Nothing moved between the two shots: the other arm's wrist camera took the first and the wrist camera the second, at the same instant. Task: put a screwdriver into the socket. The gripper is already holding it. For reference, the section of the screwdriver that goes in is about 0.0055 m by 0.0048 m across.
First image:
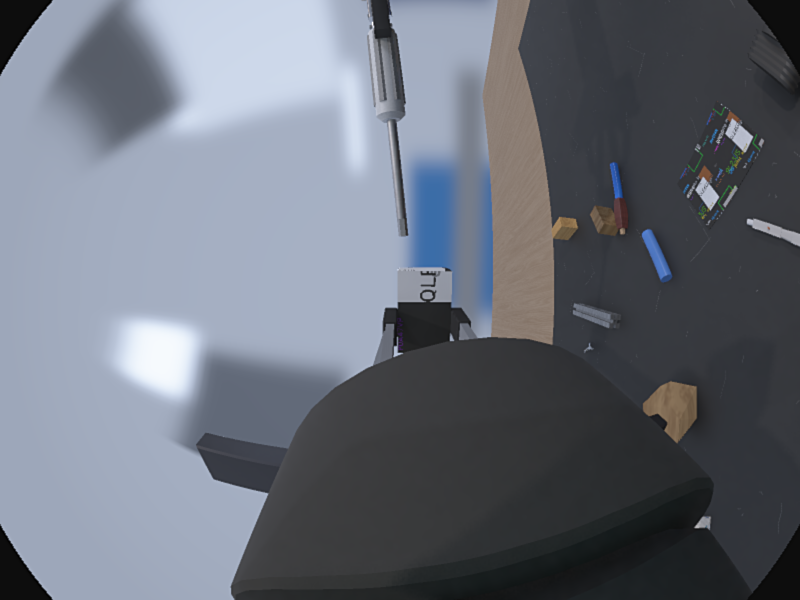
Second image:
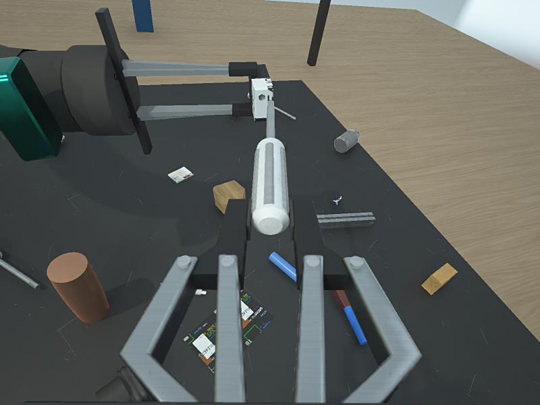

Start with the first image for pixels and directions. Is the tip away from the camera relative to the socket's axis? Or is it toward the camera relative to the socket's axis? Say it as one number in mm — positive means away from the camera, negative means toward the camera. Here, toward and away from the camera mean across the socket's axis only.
4.3

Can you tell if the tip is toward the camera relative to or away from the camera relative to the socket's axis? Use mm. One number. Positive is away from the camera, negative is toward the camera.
4.3

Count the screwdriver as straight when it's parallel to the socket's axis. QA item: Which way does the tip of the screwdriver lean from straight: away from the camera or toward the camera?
The tip leans 9° away from the camera.

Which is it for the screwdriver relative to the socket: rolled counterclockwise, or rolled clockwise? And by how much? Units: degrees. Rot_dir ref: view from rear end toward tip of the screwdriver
Can't tell exactly from this view: probably between 26° clockwise and 8° counterclockwise. A closer look or another angle would help.

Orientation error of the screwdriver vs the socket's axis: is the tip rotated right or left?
right

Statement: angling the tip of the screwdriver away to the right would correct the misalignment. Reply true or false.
false
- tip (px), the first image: (403, 236)
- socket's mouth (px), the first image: (411, 267)
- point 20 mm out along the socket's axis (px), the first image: (411, 231)
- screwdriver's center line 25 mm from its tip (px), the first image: (399, 192)
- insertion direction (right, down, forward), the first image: [0.00, 0.99, 0.16]
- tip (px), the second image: (270, 103)
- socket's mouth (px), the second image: (261, 97)
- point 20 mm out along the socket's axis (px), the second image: (265, 110)
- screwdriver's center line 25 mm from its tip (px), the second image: (270, 117)
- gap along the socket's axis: 17.8 mm
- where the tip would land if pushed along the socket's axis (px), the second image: (267, 92)
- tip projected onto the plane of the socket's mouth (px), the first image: (403, 267)

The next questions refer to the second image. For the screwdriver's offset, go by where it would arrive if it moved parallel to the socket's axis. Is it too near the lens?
Yes

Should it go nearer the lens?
No

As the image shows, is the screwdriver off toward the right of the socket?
Yes
